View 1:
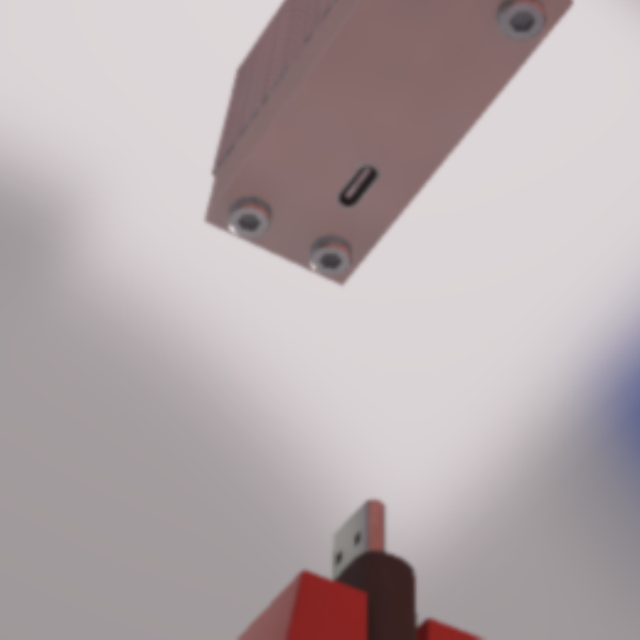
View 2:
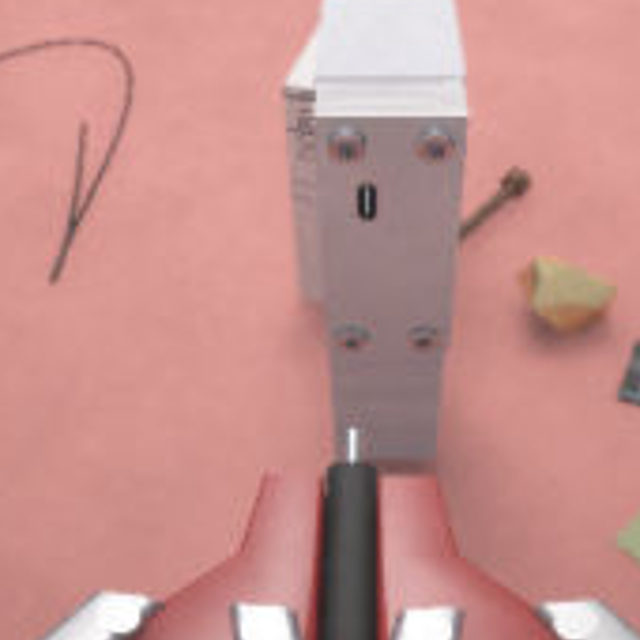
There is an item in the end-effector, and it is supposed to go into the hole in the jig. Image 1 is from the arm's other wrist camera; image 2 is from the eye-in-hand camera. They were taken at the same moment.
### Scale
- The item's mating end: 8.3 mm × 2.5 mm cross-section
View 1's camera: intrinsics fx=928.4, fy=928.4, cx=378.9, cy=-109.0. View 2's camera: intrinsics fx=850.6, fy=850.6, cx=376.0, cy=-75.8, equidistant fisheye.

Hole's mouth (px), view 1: (357, 186)
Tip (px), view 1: (359, 519)
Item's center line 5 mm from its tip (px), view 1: (358, 569)
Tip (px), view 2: (353, 442)
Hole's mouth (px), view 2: (367, 202)
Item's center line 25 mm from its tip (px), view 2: (350, 605)
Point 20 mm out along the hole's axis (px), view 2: (366, 283)
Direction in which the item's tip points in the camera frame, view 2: [0.00, -0.40, 0.92]
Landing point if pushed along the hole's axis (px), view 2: (359, 202)
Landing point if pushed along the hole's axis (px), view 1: (365, 189)
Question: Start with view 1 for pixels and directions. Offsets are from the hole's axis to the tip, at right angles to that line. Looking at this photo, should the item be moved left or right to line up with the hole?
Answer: It should be moved left.
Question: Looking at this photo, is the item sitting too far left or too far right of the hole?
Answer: It's sitting too far right.
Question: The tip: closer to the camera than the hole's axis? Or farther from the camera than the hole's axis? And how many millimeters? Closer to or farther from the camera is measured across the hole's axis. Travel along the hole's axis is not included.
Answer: Farther, 0.7 mm
